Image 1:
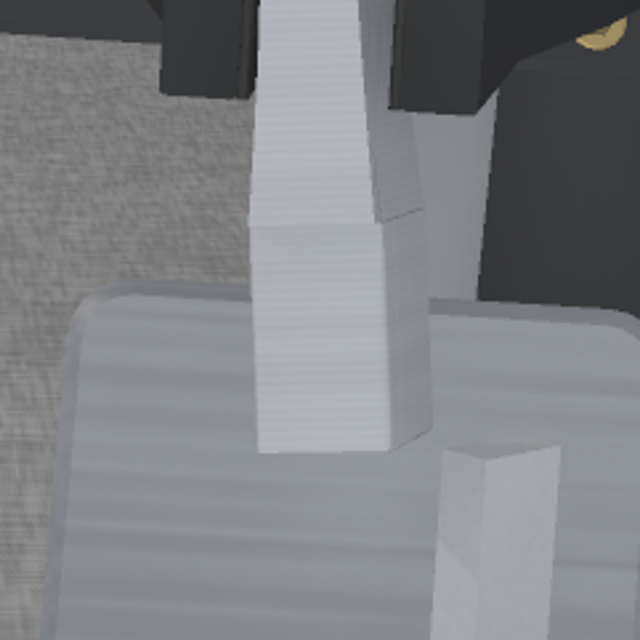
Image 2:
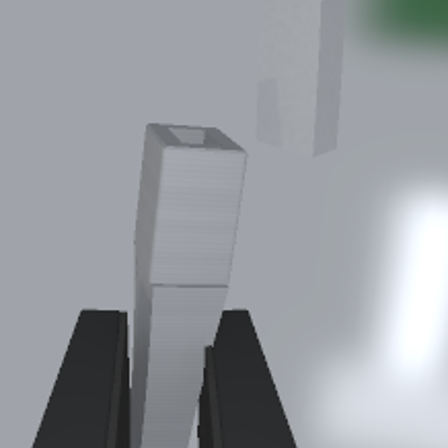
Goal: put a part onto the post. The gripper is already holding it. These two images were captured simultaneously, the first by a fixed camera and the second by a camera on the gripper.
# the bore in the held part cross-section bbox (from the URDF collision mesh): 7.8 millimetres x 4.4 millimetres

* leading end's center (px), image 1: (347, 443)
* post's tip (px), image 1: (502, 447)
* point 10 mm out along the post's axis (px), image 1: (512, 301)
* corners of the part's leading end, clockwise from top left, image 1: (255, 457), (305, 432), (435, 429), (391, 454)
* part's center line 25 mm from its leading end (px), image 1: (332, 63)
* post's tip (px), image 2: (295, 144)
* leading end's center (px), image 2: (194, 136)
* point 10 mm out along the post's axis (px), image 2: (289, 233)
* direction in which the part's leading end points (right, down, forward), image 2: [0.11, -0.98, -0.17]
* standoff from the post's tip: 1.1 mm
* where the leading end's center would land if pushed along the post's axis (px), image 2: (194, 126)
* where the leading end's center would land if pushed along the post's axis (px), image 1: (346, 460)

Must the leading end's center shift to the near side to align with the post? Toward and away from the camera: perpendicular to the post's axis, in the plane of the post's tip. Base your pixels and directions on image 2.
yes

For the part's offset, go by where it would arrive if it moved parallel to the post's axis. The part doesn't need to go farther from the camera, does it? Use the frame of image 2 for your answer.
No, it doesn't.

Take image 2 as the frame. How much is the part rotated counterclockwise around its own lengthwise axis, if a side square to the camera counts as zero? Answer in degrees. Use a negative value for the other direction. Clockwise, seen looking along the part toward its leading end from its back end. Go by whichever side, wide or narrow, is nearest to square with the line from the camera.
-14

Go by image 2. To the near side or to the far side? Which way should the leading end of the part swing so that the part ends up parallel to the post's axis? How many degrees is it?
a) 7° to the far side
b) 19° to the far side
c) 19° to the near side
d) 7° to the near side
d

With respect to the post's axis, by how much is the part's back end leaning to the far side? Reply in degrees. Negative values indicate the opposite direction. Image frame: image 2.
-7

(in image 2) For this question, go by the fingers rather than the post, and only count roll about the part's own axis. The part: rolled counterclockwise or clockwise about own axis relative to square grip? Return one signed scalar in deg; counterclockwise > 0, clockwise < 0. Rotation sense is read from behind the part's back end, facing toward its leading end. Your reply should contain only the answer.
-11

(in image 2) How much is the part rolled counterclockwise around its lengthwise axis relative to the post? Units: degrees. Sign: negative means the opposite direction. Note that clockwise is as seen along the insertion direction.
31

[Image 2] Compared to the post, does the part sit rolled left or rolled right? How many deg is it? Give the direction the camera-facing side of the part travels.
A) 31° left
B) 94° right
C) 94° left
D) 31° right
A

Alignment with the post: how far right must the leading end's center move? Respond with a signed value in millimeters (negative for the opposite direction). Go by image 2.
10.7

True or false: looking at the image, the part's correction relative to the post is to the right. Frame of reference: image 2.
True

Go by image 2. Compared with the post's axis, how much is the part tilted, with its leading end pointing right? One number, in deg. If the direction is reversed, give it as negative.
5

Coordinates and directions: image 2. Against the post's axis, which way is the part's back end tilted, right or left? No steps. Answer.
left

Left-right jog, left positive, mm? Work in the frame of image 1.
-10.3 mm
